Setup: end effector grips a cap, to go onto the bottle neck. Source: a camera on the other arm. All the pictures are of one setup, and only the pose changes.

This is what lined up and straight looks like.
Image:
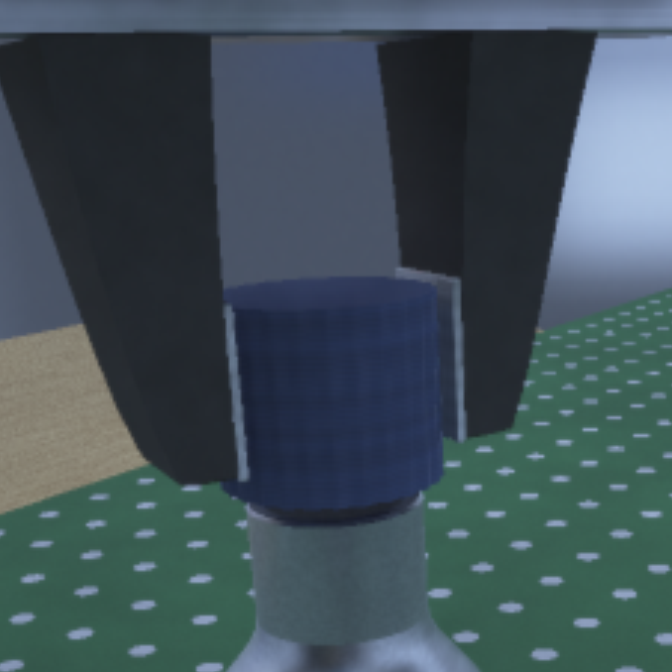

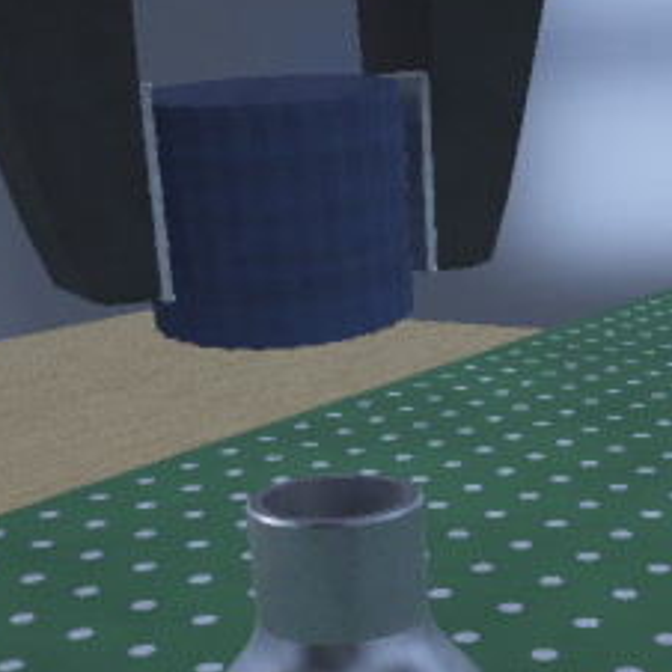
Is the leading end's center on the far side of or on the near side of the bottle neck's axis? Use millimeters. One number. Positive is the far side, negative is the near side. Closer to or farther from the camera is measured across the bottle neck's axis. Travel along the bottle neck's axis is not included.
-15
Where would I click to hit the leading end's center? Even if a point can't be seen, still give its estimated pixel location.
x=286, y=312
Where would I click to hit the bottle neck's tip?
x=334, y=496
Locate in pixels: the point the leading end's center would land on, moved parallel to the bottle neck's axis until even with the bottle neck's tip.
x=304, y=534

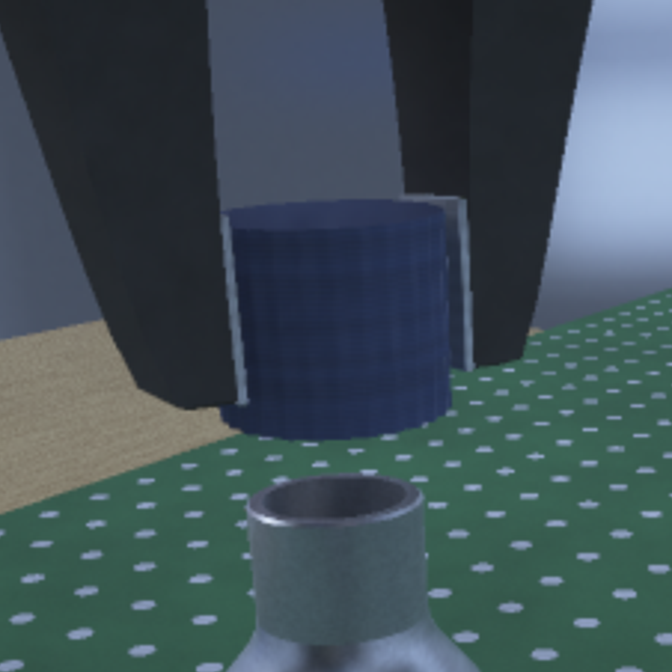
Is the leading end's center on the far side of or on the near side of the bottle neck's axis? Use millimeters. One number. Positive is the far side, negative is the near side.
-3
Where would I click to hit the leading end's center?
x=336, y=408
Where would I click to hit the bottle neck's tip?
x=334, y=496
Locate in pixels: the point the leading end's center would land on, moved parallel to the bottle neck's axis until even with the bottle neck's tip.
x=343, y=502

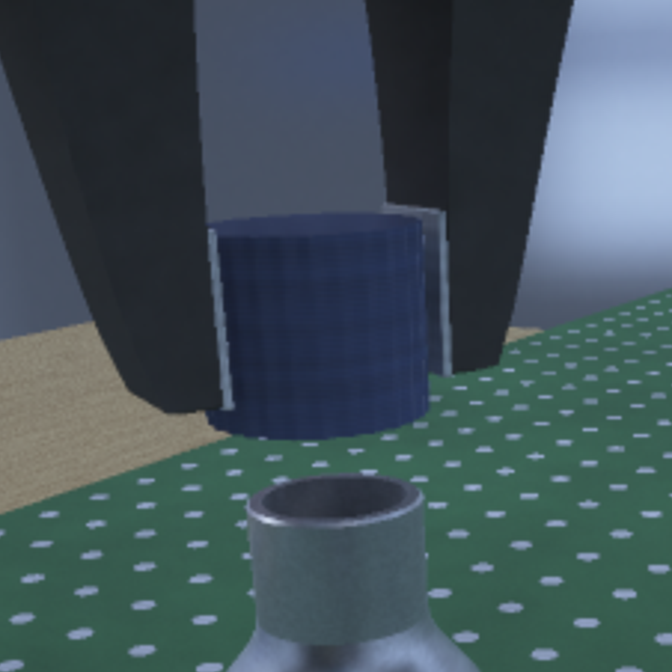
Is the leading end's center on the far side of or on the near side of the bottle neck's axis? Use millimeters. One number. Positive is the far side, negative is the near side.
3
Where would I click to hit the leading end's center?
x=319, y=411
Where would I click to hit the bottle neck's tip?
x=334, y=496
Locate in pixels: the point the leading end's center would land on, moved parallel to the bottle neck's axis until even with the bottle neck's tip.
x=325, y=491

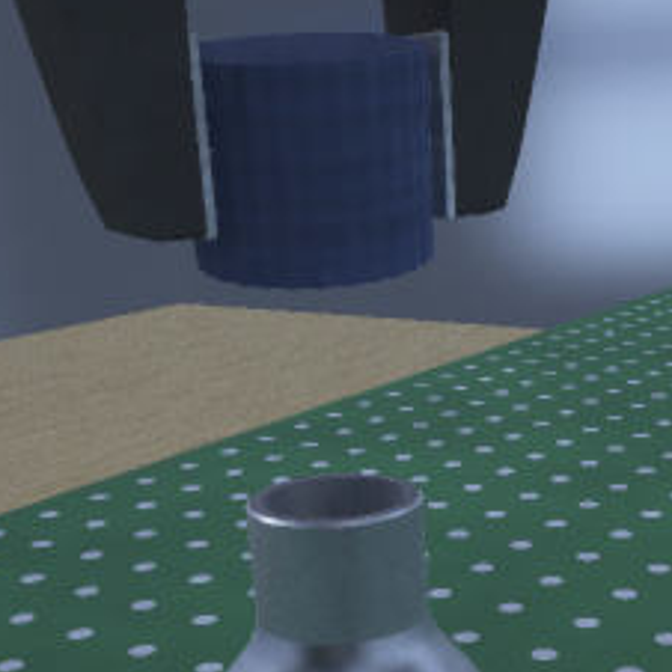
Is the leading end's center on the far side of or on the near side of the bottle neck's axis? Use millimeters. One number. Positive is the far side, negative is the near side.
0
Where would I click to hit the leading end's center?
x=316, y=255
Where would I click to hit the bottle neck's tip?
x=334, y=496
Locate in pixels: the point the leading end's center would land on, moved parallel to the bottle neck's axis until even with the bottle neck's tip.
x=333, y=497

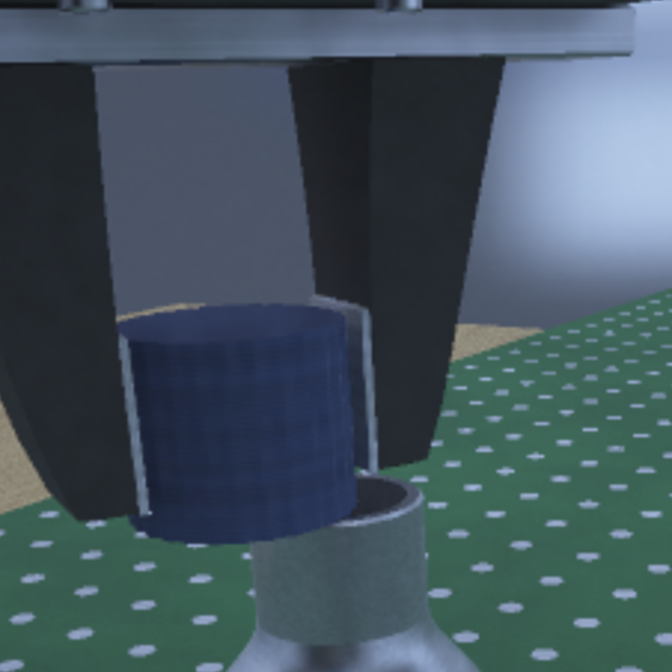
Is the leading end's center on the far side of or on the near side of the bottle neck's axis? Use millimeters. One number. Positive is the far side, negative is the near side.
-3
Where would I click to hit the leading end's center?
x=244, y=508
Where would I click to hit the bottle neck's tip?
x=334, y=496
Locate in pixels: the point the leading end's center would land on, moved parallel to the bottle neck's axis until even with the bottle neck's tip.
x=244, y=509

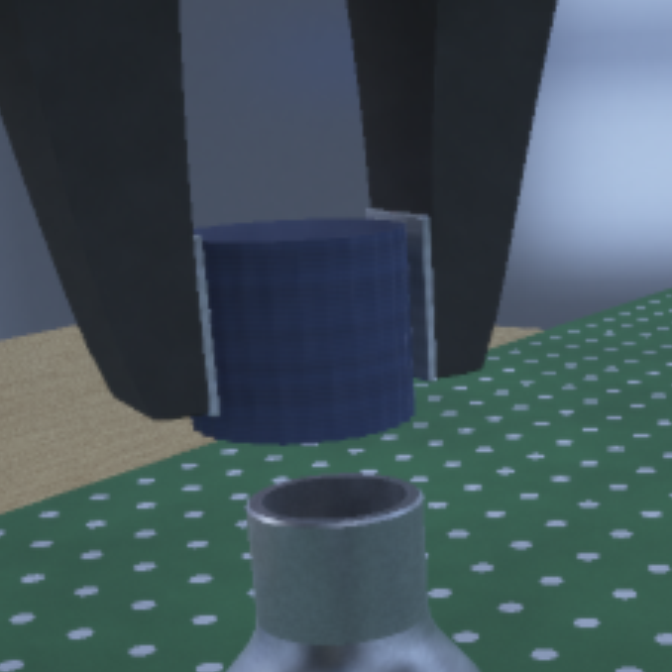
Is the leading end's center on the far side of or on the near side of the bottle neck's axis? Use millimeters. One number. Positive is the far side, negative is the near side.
3
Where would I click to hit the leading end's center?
x=304, y=416
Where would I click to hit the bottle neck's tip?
x=334, y=496
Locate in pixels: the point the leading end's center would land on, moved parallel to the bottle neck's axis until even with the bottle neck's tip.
x=310, y=491

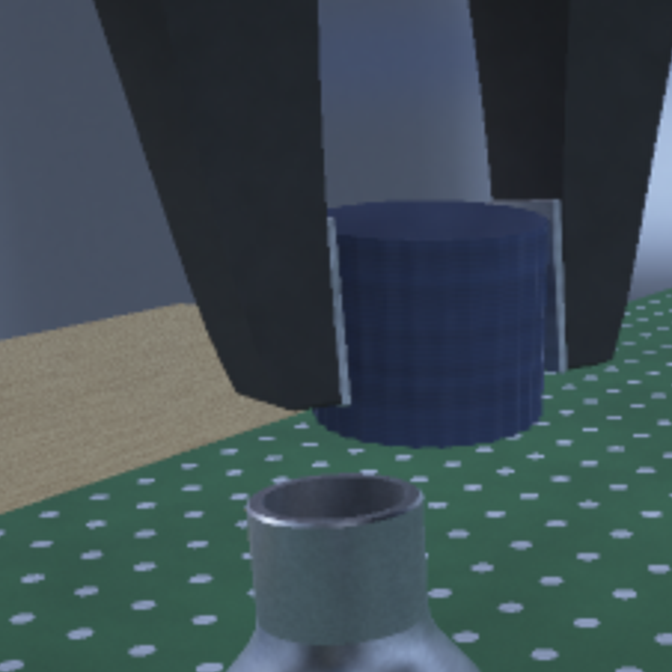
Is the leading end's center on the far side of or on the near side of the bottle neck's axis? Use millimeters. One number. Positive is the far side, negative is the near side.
-3
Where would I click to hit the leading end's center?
x=428, y=410
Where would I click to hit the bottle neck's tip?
x=334, y=496
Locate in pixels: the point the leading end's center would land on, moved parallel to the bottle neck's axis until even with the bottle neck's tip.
x=431, y=497
